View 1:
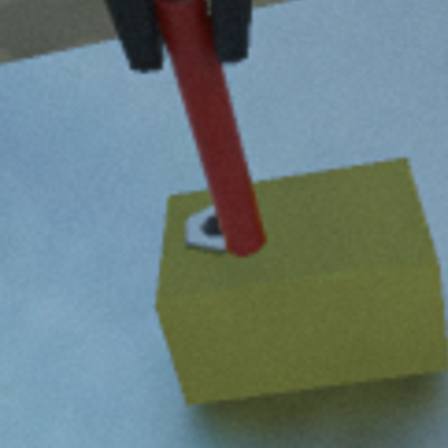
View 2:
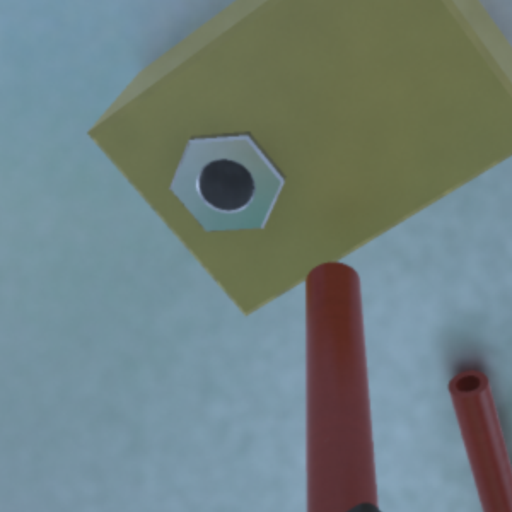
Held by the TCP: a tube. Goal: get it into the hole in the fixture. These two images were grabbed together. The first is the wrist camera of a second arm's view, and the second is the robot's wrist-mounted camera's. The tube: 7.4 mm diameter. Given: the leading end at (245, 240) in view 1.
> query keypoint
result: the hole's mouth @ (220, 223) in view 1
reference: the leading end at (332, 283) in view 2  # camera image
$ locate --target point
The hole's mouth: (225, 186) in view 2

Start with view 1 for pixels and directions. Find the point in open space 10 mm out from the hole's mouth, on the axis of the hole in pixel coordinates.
(209, 183)
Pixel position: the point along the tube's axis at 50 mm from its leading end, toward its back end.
(181, 9)
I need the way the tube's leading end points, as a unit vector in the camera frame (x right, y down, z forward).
[0.19, 0.71, 0.68]
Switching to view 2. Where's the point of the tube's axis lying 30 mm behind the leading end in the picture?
(340, 469)
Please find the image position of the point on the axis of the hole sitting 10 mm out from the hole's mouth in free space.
(210, 220)
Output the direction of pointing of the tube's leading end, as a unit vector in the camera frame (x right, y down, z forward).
[0.00, -0.51, 0.86]
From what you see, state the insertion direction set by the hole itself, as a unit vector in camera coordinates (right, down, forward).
[0.12, -0.37, 0.92]
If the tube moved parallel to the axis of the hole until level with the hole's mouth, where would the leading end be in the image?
(337, 254)
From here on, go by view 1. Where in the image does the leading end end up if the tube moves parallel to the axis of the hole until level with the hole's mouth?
(253, 273)
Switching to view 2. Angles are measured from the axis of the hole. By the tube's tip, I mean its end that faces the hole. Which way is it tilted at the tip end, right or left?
left
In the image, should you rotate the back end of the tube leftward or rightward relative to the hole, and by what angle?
Leftward, 9°
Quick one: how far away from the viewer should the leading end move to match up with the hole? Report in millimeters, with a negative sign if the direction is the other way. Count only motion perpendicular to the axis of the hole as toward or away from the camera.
-5.3
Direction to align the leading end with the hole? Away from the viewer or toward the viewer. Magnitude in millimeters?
toward, 5.3 mm
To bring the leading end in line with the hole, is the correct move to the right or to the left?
left
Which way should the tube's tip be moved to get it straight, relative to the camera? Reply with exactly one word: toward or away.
away
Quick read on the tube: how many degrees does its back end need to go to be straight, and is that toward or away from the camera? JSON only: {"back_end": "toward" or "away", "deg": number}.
{"back_end": "toward", "deg": 7}
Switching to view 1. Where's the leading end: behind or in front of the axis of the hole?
in front
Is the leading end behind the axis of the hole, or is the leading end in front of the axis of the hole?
in front
